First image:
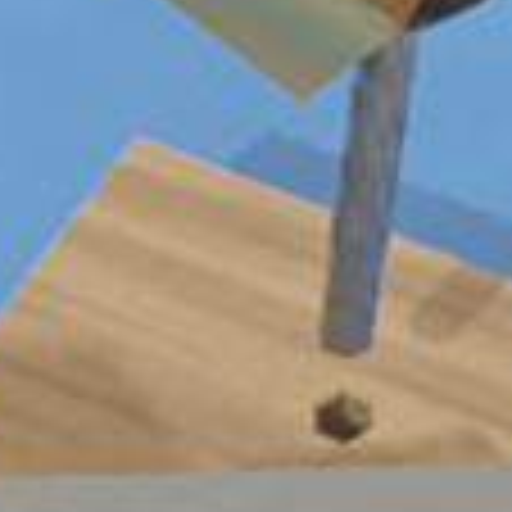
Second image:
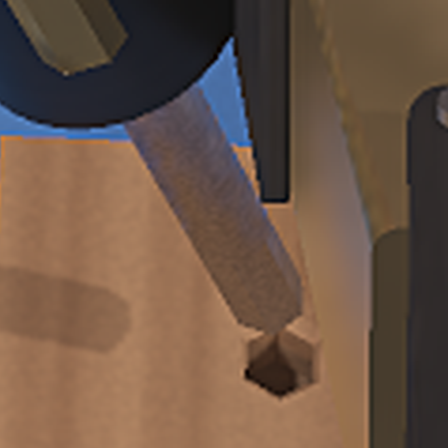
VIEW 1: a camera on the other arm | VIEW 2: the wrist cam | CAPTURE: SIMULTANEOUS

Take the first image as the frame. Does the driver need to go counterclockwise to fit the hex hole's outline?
No
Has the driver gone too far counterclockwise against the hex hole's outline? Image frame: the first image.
Yes
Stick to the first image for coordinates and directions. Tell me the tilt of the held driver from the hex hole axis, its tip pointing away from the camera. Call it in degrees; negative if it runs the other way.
-14
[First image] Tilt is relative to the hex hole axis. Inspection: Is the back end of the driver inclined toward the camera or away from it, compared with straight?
The back end is inclined 14° away from the camera.
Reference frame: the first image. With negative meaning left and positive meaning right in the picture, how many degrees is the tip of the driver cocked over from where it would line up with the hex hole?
-10°
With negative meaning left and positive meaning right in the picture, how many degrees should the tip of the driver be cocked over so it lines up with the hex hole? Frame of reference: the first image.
10°
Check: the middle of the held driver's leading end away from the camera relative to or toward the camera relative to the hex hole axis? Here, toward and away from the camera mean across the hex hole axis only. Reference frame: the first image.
away
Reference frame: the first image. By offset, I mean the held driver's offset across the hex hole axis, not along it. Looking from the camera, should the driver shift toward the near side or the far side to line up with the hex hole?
Near side
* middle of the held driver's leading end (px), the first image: [344, 343]
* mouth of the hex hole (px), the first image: [344, 416]
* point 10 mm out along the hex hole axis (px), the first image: [339, 342]
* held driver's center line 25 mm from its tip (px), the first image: [380, 93]
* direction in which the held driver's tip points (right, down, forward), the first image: [-0.16, 0.88, 0.44]
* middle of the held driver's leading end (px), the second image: [271, 303]
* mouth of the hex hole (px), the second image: [280, 359]
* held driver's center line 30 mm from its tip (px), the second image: [138, 65]
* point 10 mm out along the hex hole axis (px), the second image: [288, 292]
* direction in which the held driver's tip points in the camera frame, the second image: [0.29, 0.53, 0.80]
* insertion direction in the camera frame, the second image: [0.00, 0.53, 0.85]
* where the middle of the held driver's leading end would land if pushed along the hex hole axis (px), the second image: [264, 360]
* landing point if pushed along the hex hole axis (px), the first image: [348, 406]
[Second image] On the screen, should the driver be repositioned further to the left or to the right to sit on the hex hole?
It should be repositioned further to the right.
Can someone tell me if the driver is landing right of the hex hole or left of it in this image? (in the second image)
It's landing left of it.
